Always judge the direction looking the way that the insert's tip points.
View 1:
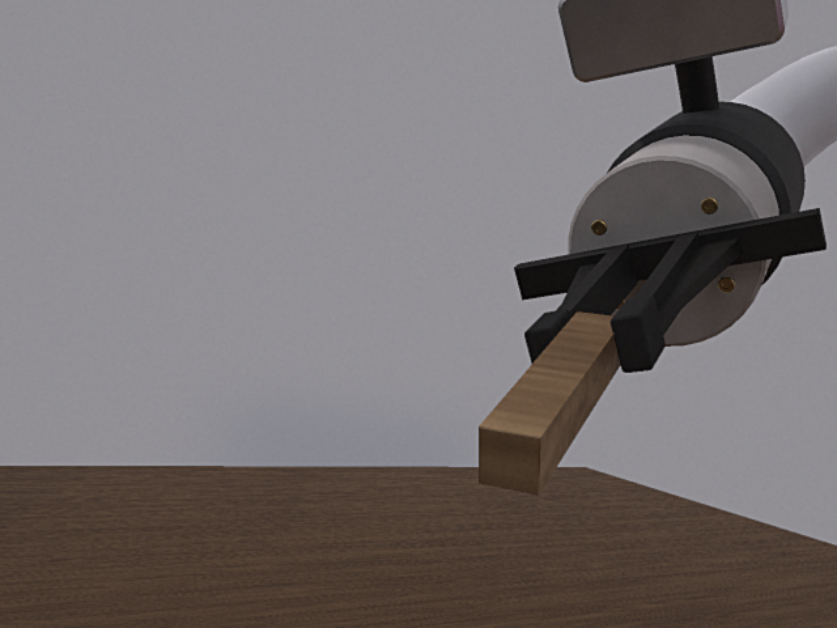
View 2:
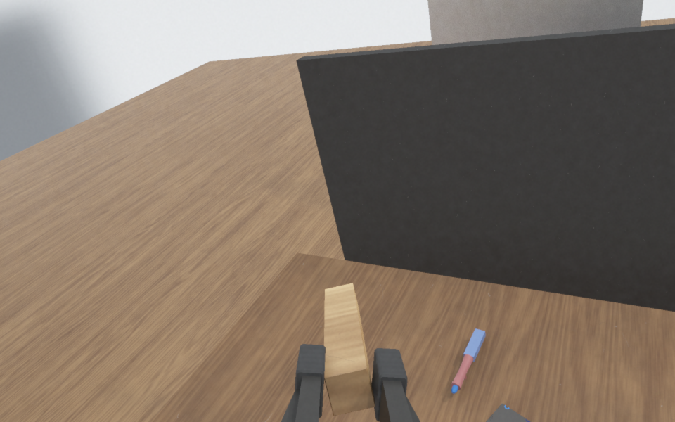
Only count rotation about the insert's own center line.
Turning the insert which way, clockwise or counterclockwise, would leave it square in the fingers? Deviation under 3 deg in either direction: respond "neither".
Clockwise

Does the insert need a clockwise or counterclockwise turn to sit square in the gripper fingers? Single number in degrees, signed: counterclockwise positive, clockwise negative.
-16
